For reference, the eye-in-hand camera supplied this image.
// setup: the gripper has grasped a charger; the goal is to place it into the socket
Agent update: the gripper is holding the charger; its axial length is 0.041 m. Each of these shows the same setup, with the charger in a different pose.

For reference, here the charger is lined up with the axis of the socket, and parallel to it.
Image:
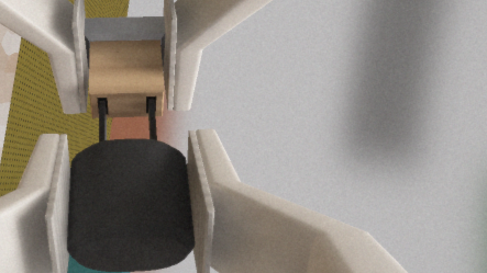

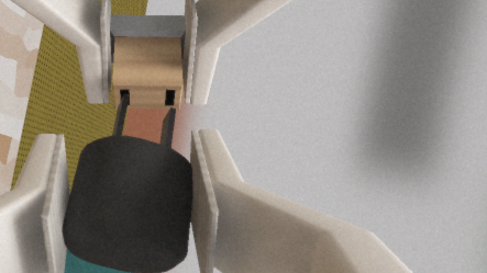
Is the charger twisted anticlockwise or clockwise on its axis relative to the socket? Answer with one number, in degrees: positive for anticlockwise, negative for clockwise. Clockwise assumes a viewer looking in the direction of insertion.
-16.3
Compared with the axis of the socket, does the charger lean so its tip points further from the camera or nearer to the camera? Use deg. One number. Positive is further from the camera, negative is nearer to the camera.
0.5
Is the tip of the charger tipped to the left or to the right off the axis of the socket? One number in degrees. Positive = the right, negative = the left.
7.7
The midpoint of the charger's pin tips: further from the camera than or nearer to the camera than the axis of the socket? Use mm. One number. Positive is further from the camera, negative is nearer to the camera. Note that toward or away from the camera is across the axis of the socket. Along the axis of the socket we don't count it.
-6.0
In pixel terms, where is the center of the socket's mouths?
(147, 97)

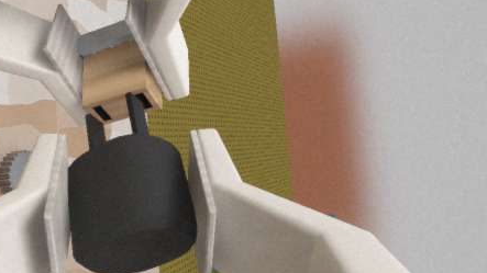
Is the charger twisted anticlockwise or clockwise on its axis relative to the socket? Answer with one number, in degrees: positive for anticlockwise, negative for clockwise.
7.7
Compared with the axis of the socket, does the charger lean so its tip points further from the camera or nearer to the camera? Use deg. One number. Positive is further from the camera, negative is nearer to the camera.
1.8
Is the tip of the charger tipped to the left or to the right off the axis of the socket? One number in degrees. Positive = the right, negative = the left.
-7.1
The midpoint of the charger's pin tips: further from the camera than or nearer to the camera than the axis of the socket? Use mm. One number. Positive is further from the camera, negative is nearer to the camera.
-5.2
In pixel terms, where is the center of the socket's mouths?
(122, 107)

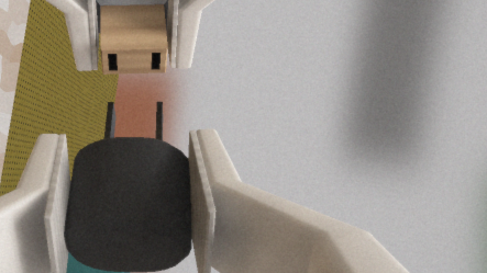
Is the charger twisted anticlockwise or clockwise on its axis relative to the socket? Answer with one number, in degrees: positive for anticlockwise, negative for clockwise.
3.7
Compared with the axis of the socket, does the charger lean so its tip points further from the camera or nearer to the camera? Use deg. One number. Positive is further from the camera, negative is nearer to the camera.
3.3
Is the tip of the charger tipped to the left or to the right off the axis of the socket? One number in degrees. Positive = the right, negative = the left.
4.6
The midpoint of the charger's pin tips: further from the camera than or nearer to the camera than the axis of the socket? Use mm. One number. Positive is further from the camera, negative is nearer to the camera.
-4.0
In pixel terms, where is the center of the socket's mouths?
(134, 61)

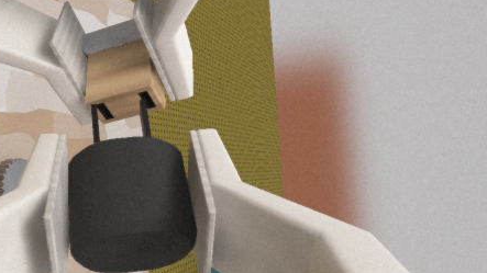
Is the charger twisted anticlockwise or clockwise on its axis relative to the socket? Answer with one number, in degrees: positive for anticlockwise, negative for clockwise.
-22.3
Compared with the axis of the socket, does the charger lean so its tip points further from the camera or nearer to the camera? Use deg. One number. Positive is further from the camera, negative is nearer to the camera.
0.6
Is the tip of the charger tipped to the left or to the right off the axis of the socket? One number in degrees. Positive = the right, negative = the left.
-6.0
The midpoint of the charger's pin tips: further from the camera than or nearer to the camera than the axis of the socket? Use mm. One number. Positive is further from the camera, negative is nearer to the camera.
-3.7
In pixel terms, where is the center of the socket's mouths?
(125, 105)

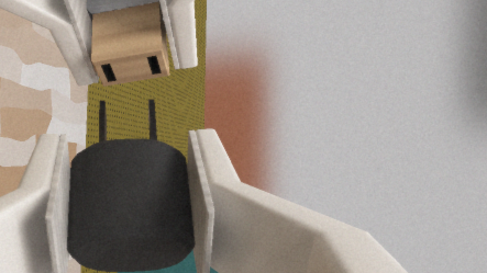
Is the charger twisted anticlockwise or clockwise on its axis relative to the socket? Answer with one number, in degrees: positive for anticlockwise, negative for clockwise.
-12.9
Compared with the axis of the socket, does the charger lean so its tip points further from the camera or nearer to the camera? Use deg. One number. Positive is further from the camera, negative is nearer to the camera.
0.1
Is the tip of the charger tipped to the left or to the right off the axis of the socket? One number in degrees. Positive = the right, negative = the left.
-0.4
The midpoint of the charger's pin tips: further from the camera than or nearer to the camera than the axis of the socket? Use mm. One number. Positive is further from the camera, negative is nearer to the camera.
2.1
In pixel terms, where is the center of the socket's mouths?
(131, 69)

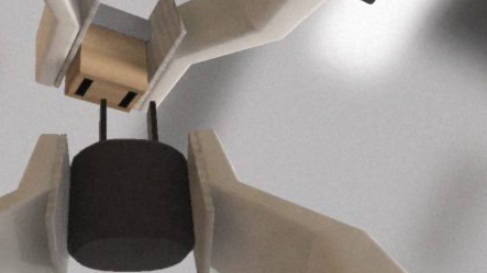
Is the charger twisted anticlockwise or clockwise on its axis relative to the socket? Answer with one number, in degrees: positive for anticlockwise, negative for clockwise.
20.1
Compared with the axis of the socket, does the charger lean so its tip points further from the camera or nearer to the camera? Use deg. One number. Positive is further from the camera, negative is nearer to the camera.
0.0
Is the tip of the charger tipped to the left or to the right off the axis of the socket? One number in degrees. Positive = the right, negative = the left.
0.0
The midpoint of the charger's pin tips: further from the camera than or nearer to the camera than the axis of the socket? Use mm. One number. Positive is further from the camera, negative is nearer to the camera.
0.8
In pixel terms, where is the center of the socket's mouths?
(106, 93)

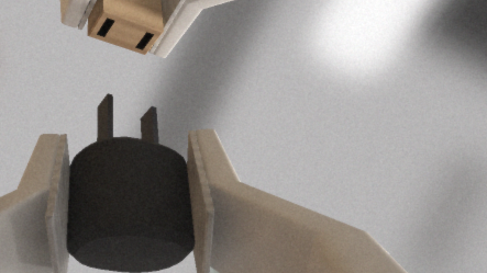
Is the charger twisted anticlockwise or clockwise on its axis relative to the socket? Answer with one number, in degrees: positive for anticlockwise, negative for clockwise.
0.0
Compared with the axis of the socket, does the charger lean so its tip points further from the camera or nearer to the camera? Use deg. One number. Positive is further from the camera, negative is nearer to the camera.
0.0
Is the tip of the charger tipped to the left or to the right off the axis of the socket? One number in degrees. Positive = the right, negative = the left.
0.0
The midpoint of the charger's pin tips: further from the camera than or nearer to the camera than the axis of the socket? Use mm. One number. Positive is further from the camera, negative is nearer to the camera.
0.4
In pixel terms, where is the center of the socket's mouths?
(125, 34)
